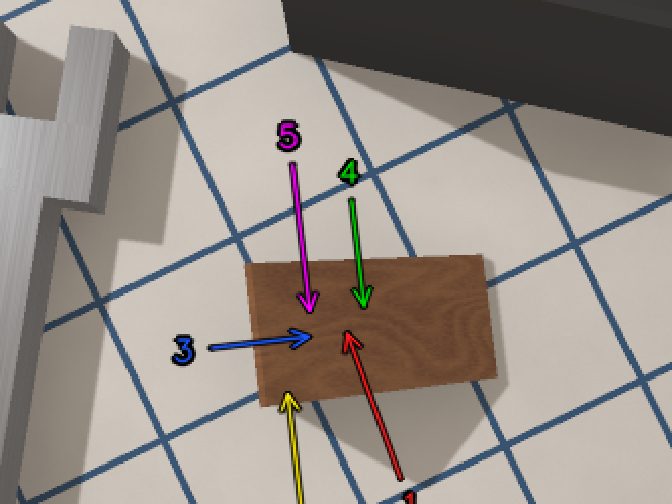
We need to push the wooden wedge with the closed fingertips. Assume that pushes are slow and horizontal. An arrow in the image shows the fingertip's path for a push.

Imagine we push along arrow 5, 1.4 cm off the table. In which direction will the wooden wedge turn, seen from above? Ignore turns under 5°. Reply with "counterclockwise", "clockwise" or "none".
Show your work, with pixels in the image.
The push goes from [292, 164] to [309, 310].
In the image, it goes mostly down.
The center of mass is at [346, 330].
The push's line passes left of the center of mass.
Pushing down, left of the center of mass, turns it counterclockwise.
Answer: counterclockwise
